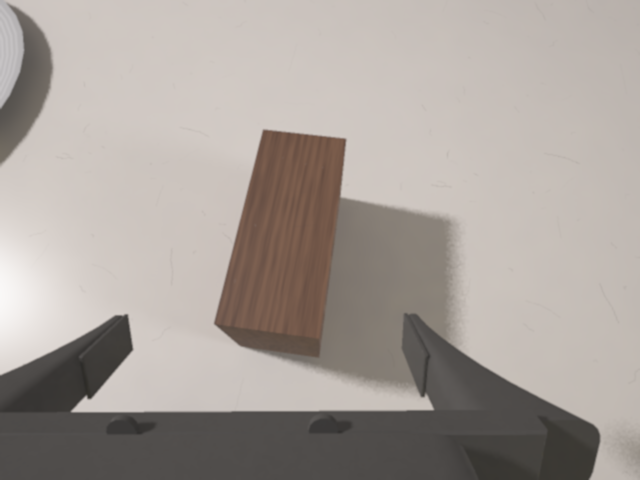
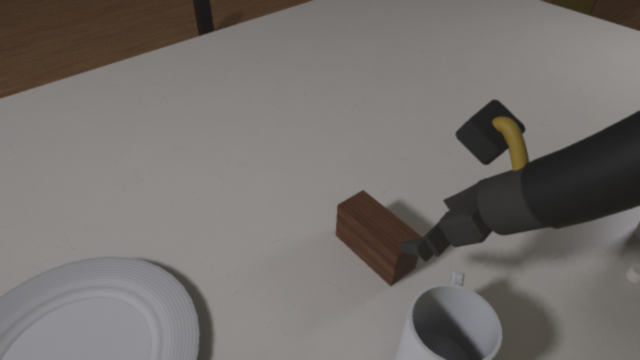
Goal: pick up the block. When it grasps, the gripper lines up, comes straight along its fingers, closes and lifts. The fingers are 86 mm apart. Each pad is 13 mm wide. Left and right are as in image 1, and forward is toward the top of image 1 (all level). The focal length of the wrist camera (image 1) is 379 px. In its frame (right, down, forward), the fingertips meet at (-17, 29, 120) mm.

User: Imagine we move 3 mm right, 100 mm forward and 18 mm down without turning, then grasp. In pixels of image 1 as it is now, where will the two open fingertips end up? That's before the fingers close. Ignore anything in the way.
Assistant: (199, 124) and (382, 124)

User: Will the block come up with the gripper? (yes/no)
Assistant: no
